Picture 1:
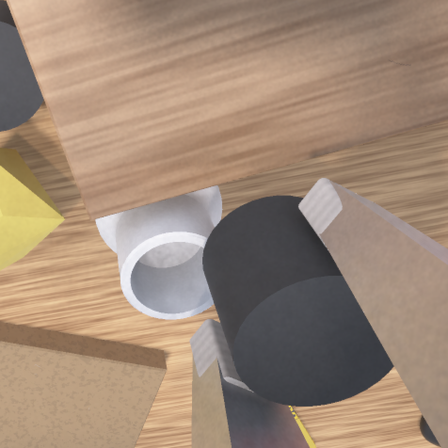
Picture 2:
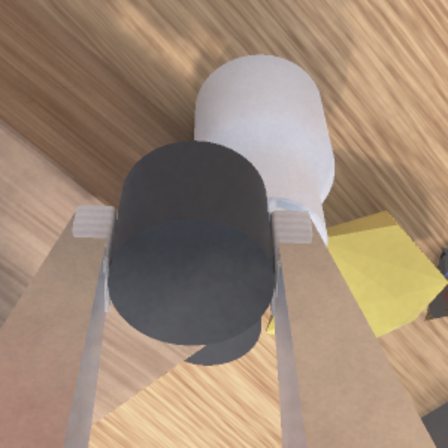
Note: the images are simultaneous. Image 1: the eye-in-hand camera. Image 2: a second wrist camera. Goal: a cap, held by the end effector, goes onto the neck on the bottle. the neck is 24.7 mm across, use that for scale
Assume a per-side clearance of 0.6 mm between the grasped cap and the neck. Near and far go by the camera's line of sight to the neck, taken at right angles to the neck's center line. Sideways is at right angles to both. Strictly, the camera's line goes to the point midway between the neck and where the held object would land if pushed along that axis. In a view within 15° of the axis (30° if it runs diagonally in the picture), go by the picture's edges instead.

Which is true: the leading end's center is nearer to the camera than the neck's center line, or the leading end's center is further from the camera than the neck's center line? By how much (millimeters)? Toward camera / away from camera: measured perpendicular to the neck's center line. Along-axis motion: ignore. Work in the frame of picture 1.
0 mm
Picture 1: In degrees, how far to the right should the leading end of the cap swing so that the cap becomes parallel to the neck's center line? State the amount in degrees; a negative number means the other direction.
0
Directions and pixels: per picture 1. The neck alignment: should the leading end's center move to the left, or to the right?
left
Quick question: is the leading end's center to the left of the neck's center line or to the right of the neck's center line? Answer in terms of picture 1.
right
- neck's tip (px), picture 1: (175, 278)
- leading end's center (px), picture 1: (271, 254)
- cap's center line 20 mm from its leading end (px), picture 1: (310, 326)
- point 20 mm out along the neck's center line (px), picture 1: (193, 351)
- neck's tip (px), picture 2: (270, 244)
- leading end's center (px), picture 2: (194, 200)
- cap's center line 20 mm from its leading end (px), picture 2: (191, 268)
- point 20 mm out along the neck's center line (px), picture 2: (277, 313)
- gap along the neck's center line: 3 mm
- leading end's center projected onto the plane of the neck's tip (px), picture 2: (194, 192)
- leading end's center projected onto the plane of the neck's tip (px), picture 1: (267, 246)
